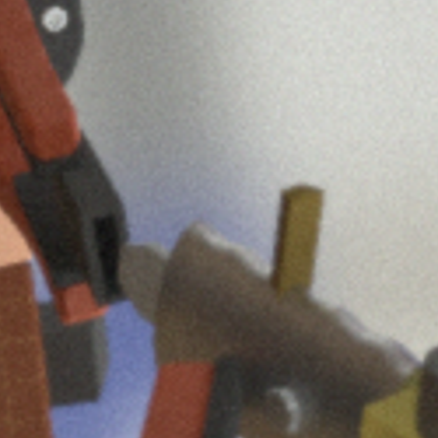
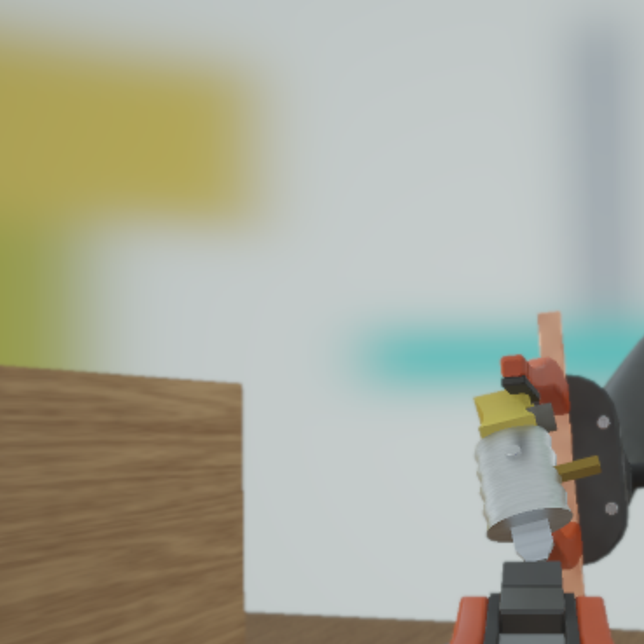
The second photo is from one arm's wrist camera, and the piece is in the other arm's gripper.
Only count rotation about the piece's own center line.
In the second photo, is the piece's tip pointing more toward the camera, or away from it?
toward

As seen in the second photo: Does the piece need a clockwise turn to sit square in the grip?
yes

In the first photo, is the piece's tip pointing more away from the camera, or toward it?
away

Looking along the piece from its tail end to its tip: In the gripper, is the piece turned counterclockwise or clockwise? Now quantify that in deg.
clockwise, 13°

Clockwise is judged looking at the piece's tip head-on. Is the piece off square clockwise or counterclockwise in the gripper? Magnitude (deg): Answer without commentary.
counterclockwise, 13°
